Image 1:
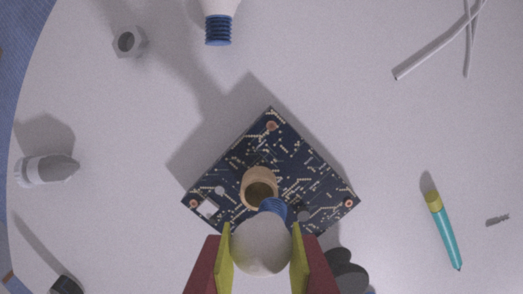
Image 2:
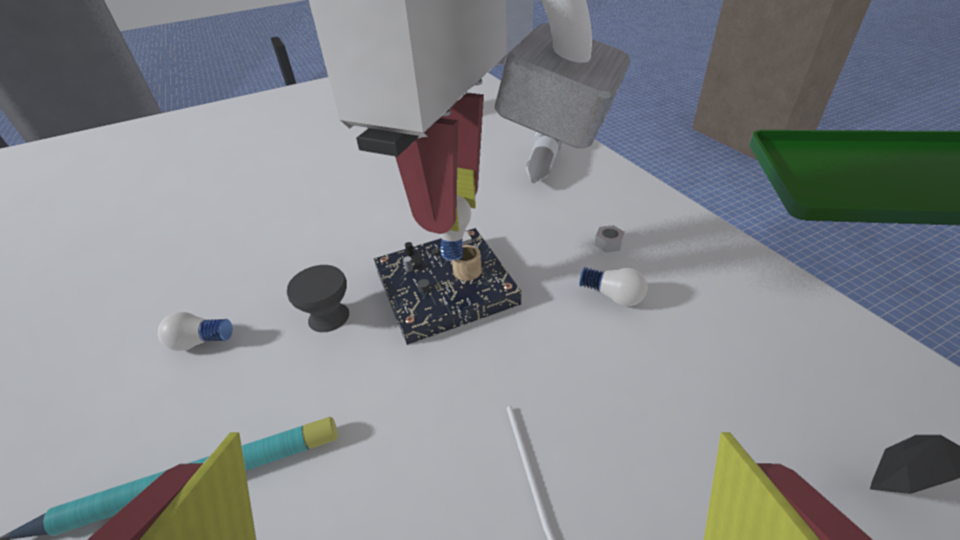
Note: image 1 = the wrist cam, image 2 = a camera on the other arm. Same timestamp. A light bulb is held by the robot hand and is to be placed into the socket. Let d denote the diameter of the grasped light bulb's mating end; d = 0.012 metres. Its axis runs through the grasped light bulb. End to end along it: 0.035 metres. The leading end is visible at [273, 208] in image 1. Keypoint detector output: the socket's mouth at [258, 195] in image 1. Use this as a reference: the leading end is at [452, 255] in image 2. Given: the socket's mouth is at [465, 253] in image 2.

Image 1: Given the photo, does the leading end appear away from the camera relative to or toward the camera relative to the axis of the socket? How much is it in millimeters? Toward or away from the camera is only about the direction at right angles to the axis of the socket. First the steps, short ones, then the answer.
Image 1: leading end at [273, 208], socket at [258, 195]
Image 2: leading end at [452, 255], socket at [465, 253]
Let g be the gap along the axis, d the offset away from image 1's camera, and s the offset to the right in image 1
s ≈ 5.9 mm
In image 1 it looks 5.5 mm out along the axis: 0.48 g + 0.88 d - 0.06 s = 5.5
In image 2 it looks -0.3 mm out along the axis: 0.78 g + 0.27 d - 0.57 s = -0.3
Solving: g = 2.0 mm, d = 5.6 mm
Answer: away, 5.6 mm
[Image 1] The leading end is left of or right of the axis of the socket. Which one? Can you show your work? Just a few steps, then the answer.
Leading end at [273, 208], socket at [258, 195]
Gap along the axis ≈ 2.1 mm
Pushed straight in, it lands at [273, 205]
Its miss has a component of 14.0 px right
Scale that way ≈ 2.37 px/mm
Offset = 14.0 / 2.37 = 5.9 mm
Answer: right
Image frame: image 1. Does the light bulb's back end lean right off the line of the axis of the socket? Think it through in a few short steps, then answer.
Leading end at [273, 208]
30 mm back along its center line: [258, 256]
If it were straight, that would be at [277, 257]
The difference has a component of 19.5 px left
At about 3.21 px/mm, that's 19.5 / 3.21 = 6.1 mm
Its back end leans asin(6.1 / 30) = 12° that way, so its leading end points right
Answer: no
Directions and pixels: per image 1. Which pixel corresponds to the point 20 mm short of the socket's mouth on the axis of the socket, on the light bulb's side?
[258, 222]
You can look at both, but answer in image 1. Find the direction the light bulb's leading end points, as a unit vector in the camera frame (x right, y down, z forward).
[0.20, -0.28, 0.94]
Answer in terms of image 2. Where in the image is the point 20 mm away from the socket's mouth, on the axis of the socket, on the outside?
[462, 224]
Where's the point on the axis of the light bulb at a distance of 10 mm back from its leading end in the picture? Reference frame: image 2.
[451, 239]
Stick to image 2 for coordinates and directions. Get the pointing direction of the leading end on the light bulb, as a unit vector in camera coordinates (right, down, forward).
[-0.02, 0.86, 0.51]
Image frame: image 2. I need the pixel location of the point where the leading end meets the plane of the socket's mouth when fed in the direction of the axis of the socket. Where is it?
[452, 258]
